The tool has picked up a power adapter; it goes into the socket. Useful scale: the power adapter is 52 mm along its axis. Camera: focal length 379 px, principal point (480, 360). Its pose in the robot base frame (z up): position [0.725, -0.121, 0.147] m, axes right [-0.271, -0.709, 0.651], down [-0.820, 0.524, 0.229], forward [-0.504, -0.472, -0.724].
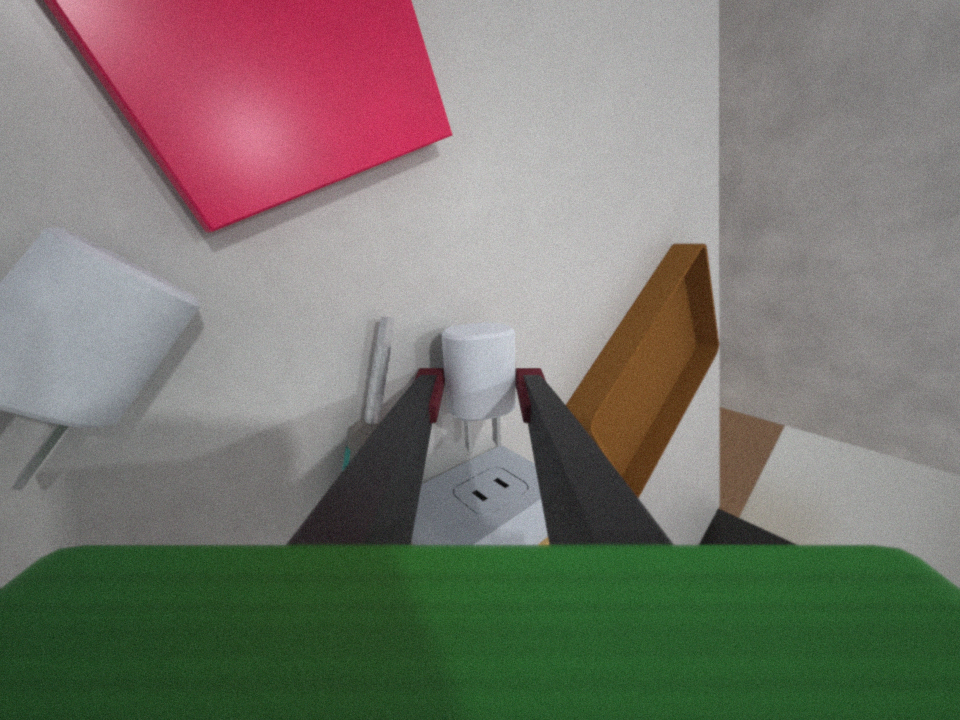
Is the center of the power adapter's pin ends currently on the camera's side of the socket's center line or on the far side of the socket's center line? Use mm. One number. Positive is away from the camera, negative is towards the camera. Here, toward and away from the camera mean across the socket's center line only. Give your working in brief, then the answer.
Tip at (483, 446), socket at (490, 489)
Gap along the axis ≈ 18.8 mm
Pushed straight in, it lands at (483, 483)
Its miss has a component of 5.3 px away from the camera
Scale that way ≈ 1.44 px/mm
Offset = 5.3 / 1.44 = 3.7 mm
Answer: 3.7
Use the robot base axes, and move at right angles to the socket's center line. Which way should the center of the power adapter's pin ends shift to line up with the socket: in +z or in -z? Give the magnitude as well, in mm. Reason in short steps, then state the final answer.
Move right ≈ 3.1 mm, along [-0.25, -0.71, 0.66]
Move away from the camera ≈ -3.7 mm, along [-0.22, -0.62, -0.75]
z: 3.1 × 0.66 + -3.7 × -0.75 = 4.8 mm
Answer: +z, 4.8 mm
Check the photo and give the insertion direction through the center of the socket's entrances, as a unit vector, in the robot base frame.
[-0.94, 0.33, 0.00]
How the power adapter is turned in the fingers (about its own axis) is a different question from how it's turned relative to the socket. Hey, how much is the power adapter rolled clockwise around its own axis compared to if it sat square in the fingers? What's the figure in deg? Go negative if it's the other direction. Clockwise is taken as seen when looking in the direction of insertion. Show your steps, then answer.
Across its tip, its midline runs from (467, 450) to (498, 443)
Square in the fingers, that would run from (466, 447) to (499, 446)
So it's rolled about 18° counterclockwise
Answer: -18
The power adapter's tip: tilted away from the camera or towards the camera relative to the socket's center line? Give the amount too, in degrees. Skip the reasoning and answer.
towards, 2°
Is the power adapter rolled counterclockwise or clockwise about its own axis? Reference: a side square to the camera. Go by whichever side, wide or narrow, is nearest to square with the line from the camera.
counterclockwise
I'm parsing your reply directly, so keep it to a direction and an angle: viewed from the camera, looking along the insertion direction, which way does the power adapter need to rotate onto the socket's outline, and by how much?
counterclockwise 22°
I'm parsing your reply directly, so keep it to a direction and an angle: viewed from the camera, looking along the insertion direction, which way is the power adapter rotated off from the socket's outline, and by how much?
clockwise 22°
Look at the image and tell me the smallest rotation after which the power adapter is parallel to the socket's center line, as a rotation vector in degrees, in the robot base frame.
[-1, -2, 0]
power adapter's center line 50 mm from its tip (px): (478, 333)
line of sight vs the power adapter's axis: 60°
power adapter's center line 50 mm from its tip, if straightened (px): (480, 334)
